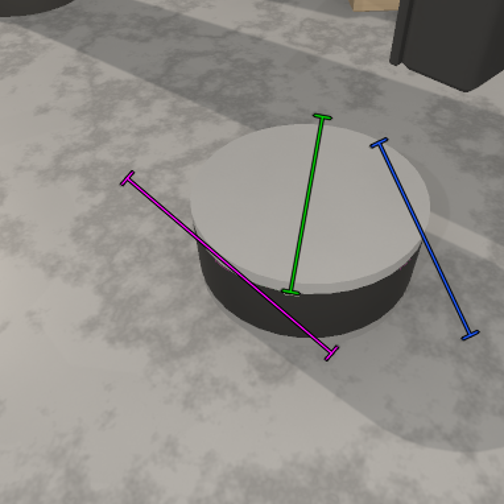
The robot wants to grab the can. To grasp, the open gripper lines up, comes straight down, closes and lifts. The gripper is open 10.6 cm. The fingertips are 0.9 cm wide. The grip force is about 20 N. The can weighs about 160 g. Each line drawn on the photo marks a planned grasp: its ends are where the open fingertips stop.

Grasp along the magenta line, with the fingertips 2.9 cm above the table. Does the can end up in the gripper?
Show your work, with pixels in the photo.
Open fingertips: [127, 178] and [331, 353]
Way in: clear.
The fingers overlap it by 0.6 cm from their tips.
They meet a corner or a slope.
That's too steep for friction to hold.
Answer: No
